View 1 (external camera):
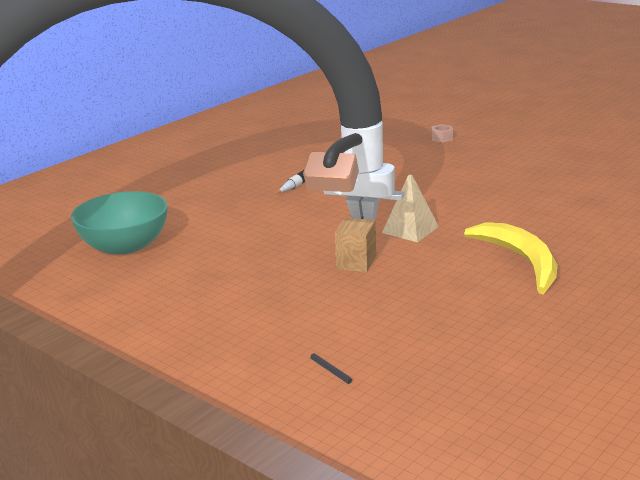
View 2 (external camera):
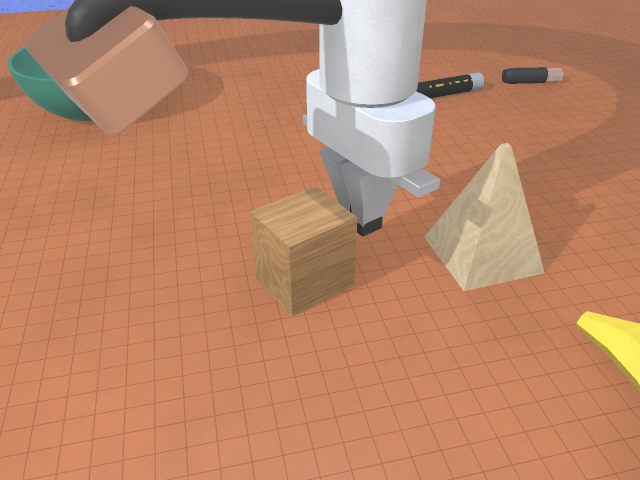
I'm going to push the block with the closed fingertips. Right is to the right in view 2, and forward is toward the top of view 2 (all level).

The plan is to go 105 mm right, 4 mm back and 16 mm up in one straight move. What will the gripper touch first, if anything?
The pyramid
